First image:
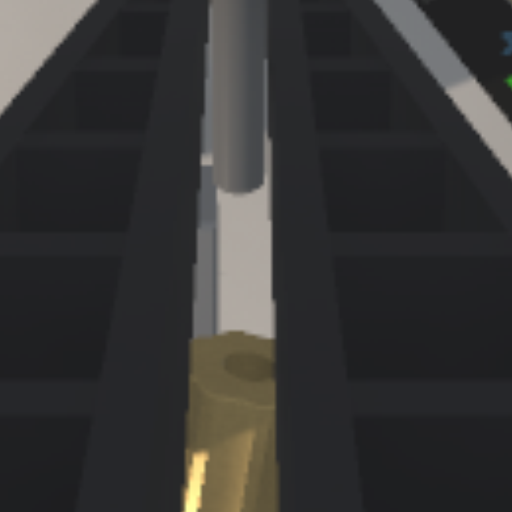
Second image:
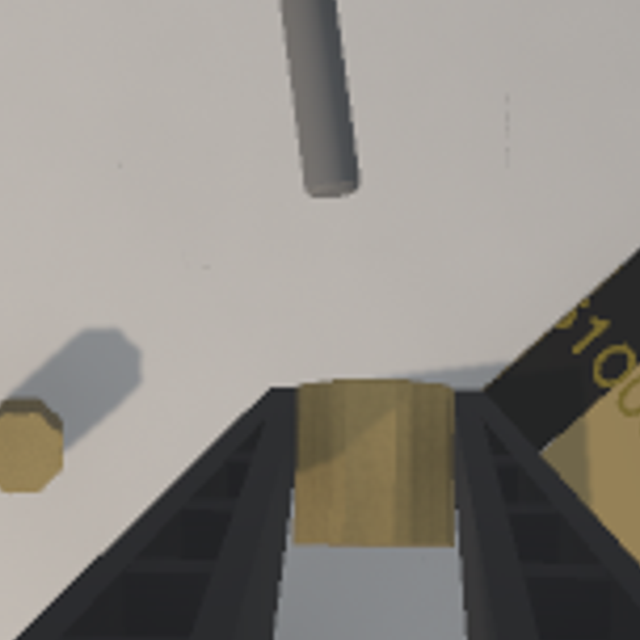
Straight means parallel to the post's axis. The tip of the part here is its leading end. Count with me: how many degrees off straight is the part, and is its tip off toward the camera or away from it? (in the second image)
3 degrees, away from the camera.
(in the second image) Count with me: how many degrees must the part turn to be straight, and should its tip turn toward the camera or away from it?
3 degrees, toward the camera.
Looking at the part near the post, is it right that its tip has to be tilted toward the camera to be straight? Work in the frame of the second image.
Yes
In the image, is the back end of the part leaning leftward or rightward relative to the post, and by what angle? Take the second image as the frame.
Leftward, 8°
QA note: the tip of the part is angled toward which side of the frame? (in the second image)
Right
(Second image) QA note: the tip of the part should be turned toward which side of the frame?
Left
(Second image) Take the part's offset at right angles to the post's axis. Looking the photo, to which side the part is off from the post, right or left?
Right
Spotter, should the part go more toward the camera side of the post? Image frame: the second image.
No
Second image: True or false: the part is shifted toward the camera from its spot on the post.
True
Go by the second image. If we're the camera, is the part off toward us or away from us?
toward us
